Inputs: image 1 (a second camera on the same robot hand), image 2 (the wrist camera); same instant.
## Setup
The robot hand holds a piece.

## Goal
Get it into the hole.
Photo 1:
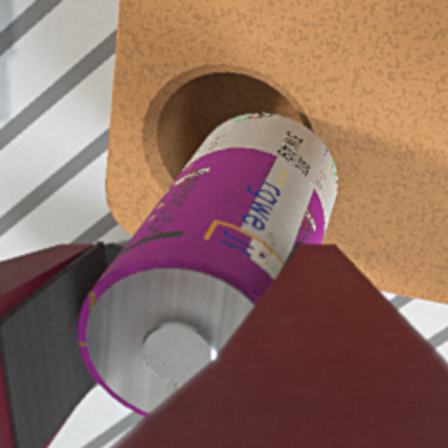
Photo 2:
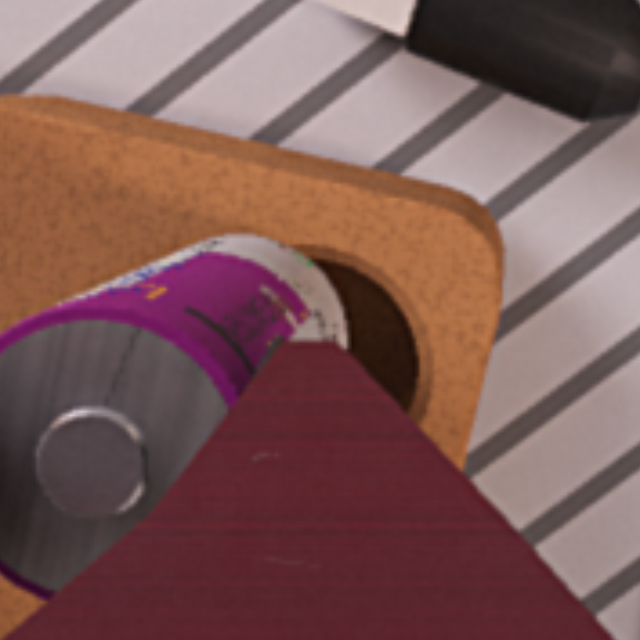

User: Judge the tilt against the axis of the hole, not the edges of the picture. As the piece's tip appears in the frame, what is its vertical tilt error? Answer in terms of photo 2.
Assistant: Tip tilted down

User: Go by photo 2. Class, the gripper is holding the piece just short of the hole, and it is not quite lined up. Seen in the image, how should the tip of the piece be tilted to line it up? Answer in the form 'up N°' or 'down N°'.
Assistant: up 2°

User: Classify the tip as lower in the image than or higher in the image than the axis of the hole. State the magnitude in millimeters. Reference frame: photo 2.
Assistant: 4.9 mm higher

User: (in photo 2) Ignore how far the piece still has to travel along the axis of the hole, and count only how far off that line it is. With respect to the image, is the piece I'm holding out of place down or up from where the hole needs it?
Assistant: up

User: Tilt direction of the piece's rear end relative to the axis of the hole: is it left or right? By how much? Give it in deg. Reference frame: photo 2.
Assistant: 0 degrees

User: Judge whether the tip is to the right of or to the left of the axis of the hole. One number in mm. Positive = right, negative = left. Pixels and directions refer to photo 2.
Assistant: -7.3

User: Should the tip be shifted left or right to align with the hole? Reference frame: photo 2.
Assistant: right
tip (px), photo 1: (267, 178)
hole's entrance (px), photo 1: (229, 148)
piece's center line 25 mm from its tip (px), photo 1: (232, 246)
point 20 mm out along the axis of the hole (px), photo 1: (196, 193)
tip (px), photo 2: (242, 337)
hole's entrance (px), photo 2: (306, 370)
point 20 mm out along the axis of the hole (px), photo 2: (273, 416)
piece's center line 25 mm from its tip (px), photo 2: (184, 386)
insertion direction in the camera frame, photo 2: [0.00, -0.10, 0.99]
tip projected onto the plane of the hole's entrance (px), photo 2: (247, 332)
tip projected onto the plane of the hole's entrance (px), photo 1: (271, 172)
